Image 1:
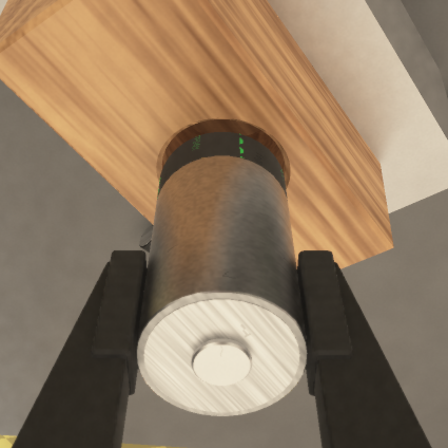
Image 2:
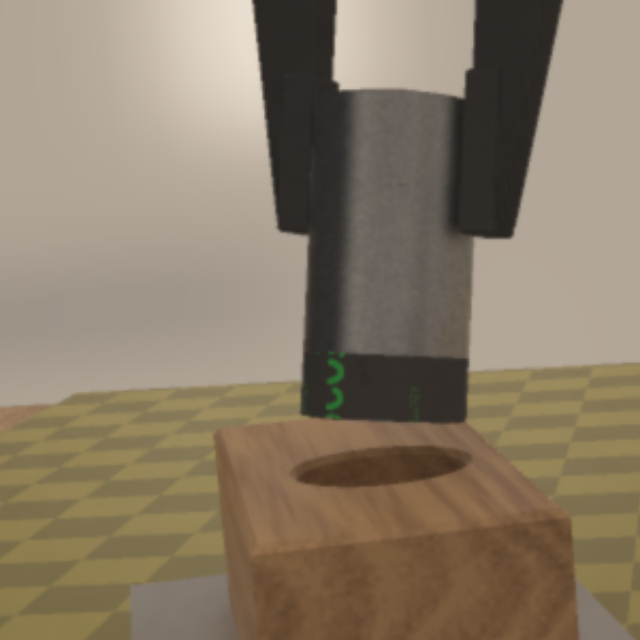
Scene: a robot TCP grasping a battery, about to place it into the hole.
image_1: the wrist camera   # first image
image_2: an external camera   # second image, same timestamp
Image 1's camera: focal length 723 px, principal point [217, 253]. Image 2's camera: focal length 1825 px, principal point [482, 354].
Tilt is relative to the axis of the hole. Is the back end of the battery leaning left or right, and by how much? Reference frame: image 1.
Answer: Right, 2°
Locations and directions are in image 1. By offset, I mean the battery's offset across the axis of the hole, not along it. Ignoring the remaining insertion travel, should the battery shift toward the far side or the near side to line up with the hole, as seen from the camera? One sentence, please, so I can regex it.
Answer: It should shift toward the far side.
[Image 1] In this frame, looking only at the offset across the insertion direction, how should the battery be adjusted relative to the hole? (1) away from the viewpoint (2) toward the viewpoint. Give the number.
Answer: 1
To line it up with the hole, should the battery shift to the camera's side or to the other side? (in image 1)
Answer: the other side
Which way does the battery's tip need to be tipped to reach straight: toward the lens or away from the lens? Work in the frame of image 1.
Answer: Toward the lens, by 11°.
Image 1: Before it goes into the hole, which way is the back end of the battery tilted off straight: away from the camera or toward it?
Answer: The back end is tilted 11° toward the camera.
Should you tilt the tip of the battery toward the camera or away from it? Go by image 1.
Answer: toward
